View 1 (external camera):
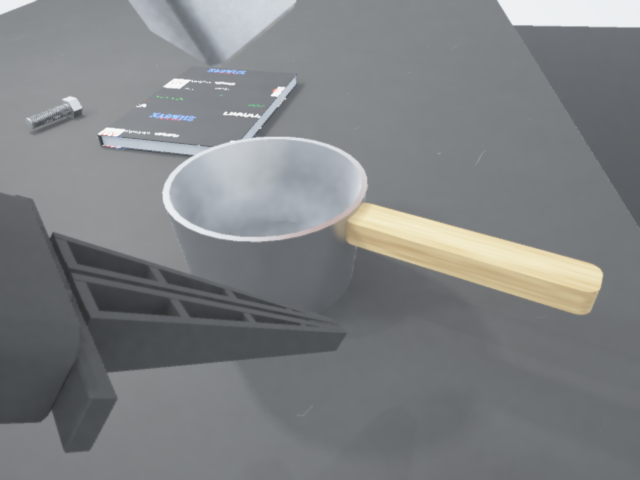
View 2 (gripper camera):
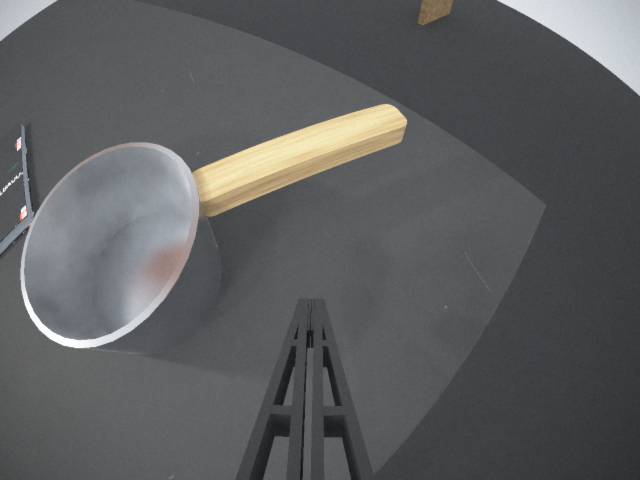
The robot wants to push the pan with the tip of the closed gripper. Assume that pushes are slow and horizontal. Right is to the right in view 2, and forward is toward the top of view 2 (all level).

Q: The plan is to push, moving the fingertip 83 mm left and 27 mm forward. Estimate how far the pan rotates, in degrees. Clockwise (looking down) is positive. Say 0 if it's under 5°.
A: 0
